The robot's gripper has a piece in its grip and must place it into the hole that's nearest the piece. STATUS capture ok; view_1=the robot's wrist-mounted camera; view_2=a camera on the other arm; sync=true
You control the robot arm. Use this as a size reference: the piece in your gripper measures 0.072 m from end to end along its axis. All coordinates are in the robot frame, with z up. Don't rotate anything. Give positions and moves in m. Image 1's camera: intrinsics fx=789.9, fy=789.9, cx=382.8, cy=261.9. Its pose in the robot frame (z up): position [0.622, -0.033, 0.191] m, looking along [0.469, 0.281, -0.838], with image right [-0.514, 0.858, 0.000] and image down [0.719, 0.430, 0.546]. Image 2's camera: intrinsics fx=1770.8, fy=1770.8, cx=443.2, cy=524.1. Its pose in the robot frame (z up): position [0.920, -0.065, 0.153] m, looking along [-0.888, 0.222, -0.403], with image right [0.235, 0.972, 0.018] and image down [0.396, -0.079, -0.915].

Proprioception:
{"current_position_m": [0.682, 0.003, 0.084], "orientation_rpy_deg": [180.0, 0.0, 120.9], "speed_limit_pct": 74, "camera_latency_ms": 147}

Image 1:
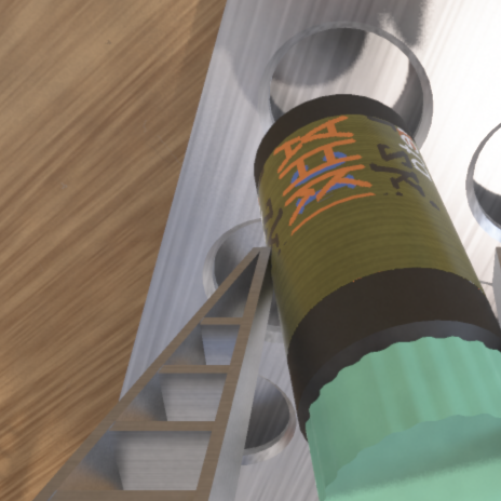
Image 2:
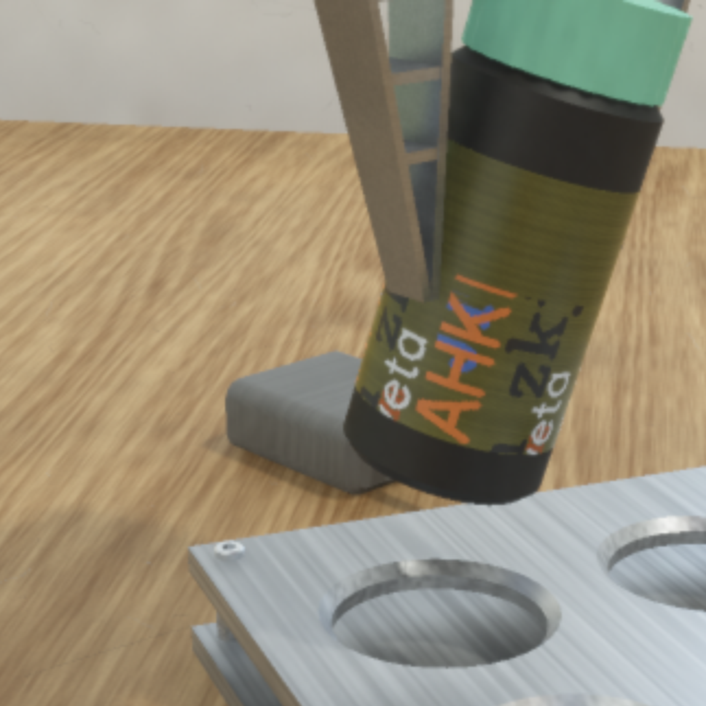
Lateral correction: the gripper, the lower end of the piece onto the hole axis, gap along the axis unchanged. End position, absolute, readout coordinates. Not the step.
[0.681, 0.004, 0.084]

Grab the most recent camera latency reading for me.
147 ms
